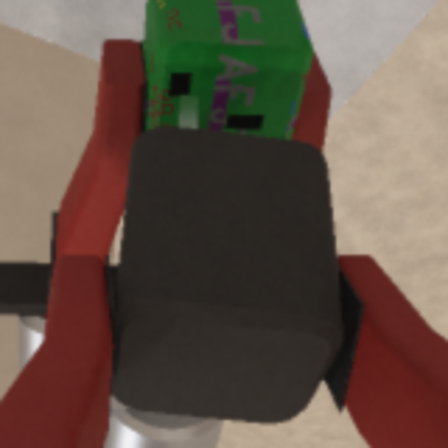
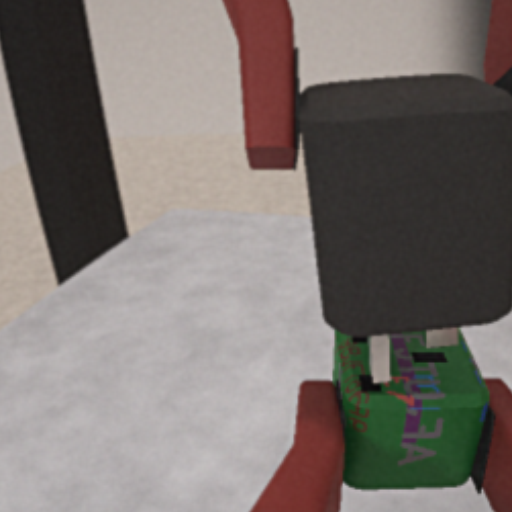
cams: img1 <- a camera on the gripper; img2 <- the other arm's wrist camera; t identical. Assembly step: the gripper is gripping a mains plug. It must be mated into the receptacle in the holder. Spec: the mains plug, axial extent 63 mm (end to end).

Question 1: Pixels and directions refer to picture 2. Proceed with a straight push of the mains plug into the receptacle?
No. Swing the mains plug's back end 6° right, pivoting on its tip. Shift the mains plug 2.2 mm left and 2.1 mm to the far side. Then guide it straight in.
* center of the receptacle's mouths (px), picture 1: (214, 121)
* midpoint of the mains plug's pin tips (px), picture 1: (222, 143)
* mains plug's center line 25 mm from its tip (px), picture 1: (221, 223)
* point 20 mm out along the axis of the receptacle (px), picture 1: (224, 182)
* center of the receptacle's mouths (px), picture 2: (401, 357)
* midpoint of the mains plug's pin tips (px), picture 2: (411, 346)
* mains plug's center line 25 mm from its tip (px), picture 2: (409, 254)
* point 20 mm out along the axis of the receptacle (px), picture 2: (408, 287)
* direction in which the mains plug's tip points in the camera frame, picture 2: [0.16, 0.83, 0.54]
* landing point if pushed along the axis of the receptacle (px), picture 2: (409, 363)
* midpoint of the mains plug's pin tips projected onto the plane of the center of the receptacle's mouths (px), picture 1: (219, 129)
